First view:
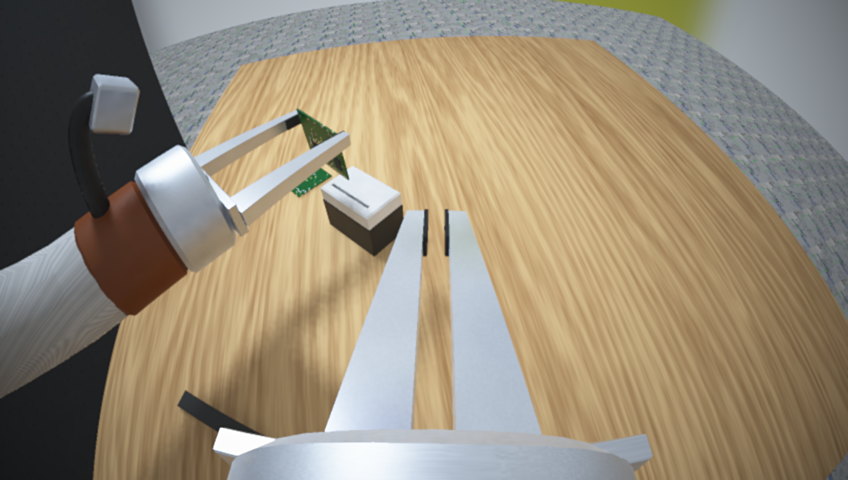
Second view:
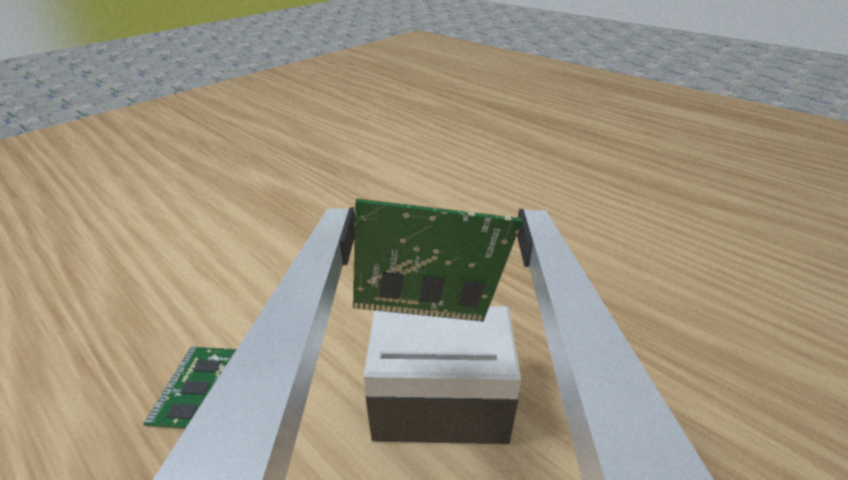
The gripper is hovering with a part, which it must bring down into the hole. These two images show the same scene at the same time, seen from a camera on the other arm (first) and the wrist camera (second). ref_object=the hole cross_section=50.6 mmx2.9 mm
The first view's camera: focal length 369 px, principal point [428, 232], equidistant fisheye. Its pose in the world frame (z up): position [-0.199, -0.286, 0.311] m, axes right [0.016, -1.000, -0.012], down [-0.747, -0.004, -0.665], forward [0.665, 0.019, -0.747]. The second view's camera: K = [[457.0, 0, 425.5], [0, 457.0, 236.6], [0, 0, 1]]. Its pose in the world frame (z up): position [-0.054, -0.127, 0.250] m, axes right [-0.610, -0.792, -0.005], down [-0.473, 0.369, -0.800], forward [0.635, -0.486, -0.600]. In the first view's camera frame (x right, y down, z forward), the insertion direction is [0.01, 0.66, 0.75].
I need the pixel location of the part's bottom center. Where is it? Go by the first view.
[329, 166]
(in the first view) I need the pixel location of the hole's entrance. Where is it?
[349, 194]
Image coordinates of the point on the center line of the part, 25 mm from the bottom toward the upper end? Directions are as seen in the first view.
[323, 145]
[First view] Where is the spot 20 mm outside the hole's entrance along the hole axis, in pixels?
[345, 178]
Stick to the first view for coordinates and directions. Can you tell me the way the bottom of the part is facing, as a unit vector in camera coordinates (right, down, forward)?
[0.00, 0.50, 0.86]
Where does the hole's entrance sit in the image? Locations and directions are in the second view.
[439, 356]
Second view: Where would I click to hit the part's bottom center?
[418, 313]
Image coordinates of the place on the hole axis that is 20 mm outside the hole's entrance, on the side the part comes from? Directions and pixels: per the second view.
[439, 324]
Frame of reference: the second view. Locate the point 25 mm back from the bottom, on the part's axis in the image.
[427, 270]
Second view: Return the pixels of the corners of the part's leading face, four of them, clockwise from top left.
[354, 305], [482, 318], [482, 322], [353, 309]
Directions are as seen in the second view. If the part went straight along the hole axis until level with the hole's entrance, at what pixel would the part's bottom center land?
[420, 371]
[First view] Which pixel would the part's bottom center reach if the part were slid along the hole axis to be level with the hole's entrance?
[337, 196]
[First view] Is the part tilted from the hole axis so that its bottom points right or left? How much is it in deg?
3 degrees right
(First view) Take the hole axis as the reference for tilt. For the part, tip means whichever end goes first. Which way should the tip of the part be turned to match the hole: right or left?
Left
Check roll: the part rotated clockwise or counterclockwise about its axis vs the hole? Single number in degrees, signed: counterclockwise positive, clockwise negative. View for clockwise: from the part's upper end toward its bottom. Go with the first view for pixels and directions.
0
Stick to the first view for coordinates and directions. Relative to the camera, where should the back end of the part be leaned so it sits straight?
Away from the camera
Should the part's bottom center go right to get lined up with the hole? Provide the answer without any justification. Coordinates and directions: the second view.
Yes
